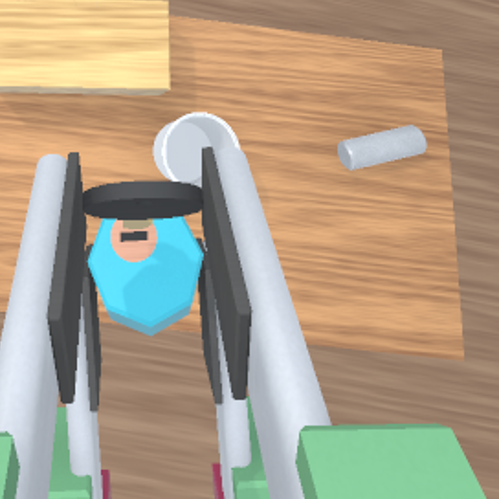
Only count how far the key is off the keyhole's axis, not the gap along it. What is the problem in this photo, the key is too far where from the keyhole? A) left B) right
B
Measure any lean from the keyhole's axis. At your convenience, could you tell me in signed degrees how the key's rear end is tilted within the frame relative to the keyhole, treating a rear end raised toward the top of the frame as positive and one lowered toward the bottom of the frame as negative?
-6°
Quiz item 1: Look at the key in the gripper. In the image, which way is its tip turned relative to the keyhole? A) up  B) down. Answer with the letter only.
A
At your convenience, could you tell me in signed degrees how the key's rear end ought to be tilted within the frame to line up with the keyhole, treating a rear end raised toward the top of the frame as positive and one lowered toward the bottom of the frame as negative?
+6°
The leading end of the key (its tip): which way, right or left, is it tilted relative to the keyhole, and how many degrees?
Left, 4°
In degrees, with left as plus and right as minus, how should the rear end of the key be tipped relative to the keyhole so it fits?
+4°
